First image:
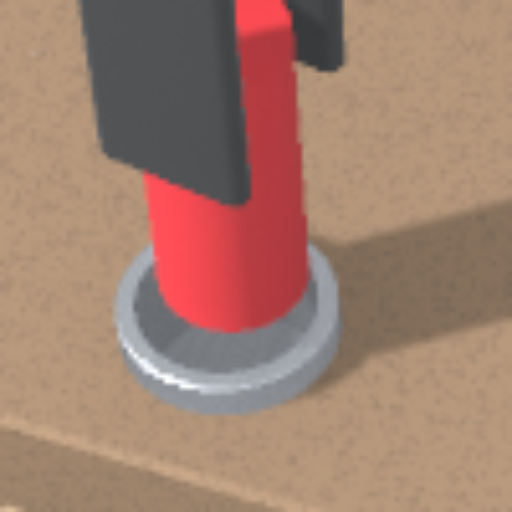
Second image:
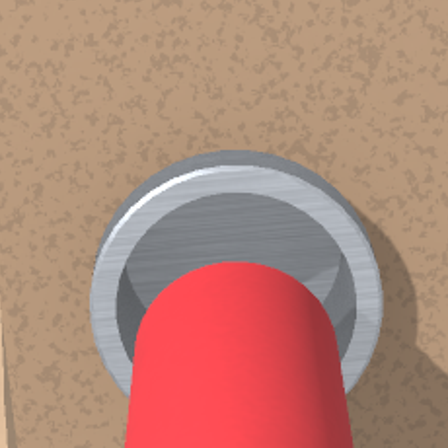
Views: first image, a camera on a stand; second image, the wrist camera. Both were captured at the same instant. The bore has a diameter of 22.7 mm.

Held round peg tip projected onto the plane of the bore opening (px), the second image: (234, 326)
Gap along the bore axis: 0.0066 m
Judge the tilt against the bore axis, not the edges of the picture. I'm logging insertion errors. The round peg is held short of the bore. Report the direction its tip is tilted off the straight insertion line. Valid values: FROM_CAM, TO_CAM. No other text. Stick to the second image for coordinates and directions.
TO_CAM
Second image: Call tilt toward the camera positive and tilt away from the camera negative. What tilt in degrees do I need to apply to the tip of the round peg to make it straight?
-3°
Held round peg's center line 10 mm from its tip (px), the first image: (228, 217)
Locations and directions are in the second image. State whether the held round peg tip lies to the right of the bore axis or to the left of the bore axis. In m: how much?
0.0003 m left
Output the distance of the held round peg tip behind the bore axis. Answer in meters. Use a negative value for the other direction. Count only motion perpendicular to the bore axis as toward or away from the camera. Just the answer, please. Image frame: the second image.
0.0019
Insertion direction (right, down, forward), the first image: [0.01, 0.51, 0.86]
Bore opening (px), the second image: (236, 307)
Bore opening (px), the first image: (226, 300)
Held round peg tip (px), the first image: (233, 271)
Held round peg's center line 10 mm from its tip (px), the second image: (237, 412)
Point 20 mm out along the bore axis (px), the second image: (242, 404)
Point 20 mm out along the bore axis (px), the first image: (208, 189)
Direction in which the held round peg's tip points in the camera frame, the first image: [-0.03, 0.48, 0.88]
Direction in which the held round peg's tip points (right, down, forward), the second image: [0.00, -0.21, 0.98]
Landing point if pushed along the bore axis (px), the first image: (239, 307)
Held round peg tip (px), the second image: (236, 356)
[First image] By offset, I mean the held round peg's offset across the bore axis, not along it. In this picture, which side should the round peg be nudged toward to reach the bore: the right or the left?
It should be nudged toward the left.
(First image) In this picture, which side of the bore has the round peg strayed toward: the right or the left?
It has strayed toward the right.
